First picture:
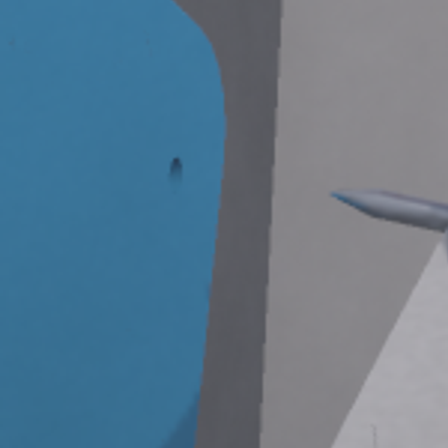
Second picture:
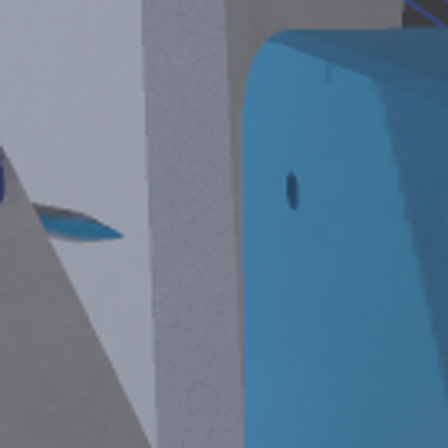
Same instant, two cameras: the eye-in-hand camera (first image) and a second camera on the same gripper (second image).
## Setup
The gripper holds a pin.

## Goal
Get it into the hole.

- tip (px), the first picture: [330, 192]
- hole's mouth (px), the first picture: [176, 175]
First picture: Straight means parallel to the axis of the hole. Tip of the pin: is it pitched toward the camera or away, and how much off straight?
Toward, 12°
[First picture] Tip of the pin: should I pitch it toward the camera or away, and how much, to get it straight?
Away, 12°
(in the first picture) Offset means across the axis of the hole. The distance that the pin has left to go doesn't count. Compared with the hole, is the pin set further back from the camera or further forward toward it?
Further forward
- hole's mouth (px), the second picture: [292, 191]
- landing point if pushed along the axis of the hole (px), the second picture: [302, 235]
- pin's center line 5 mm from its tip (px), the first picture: [404, 208]
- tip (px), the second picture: [122, 236]
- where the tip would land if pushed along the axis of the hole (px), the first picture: [160, 194]
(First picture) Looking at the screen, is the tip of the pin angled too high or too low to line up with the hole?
Too high
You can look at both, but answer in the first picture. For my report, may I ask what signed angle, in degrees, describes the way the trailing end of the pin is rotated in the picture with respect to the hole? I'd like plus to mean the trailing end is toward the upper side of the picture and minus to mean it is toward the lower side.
-13°
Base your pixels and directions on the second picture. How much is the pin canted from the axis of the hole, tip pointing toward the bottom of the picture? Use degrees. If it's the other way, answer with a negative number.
+11
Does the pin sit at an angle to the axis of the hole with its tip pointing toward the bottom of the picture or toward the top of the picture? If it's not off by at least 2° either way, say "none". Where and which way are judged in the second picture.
down
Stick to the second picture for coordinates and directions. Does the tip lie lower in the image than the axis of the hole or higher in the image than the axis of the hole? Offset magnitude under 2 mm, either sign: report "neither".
lower
